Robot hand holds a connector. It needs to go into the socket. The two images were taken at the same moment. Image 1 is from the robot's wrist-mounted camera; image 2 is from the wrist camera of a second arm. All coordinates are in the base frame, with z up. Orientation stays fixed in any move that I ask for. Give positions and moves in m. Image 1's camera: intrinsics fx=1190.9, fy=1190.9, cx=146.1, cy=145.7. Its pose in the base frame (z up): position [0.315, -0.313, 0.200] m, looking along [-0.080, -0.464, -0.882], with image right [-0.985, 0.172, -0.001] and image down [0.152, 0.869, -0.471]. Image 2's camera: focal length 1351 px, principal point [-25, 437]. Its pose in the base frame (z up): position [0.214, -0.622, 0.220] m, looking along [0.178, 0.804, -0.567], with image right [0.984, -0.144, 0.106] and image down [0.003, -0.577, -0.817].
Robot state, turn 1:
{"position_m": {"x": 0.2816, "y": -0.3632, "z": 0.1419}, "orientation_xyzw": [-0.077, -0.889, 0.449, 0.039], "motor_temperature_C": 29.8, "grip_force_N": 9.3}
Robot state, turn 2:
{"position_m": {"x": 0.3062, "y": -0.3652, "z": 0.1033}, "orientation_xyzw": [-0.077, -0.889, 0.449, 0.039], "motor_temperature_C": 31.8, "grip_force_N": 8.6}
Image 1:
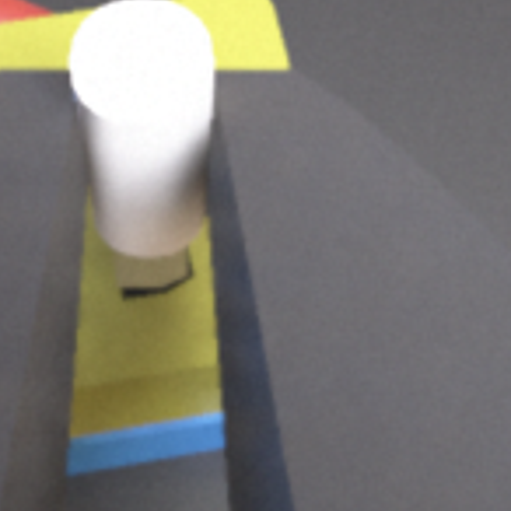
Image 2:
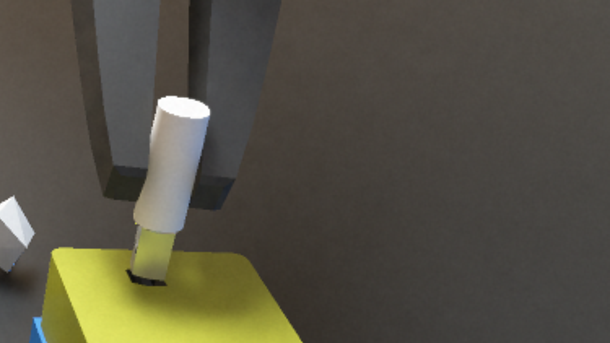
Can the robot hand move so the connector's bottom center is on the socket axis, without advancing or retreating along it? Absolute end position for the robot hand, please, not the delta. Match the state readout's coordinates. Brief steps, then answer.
Now at {"x": 0.3062, "y": -0.3652, "z": 0.1033}
Move by {"x": -0.0001, "y": -0.0001, "z": 0.0000}
x: 0.3062 - 0.0001 = 0.3061
y: -0.3652 - 0.0001 = -0.3653
z: 0.1033 + 0.0000 = 0.1033
=> {"x": 0.3061, "y": -0.3653, "z": 0.1033}
